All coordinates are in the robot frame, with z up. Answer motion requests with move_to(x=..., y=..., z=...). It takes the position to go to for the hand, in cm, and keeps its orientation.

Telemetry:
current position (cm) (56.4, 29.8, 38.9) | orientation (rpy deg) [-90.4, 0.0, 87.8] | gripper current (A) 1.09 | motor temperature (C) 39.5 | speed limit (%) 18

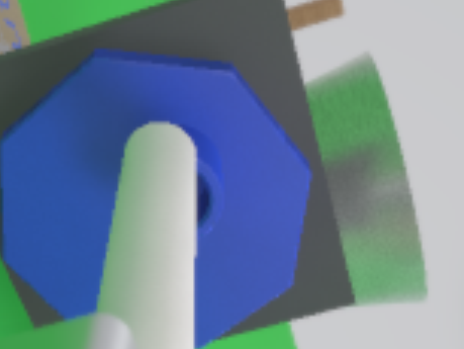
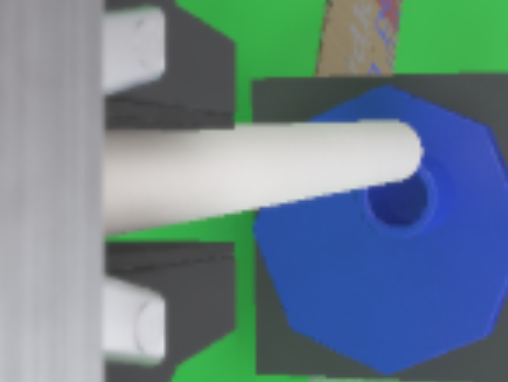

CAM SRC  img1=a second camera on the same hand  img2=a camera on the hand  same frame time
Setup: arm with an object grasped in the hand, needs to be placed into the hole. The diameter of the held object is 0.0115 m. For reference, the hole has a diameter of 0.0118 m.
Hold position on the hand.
move_to(x=56.4, y=29.8, z=38.9)
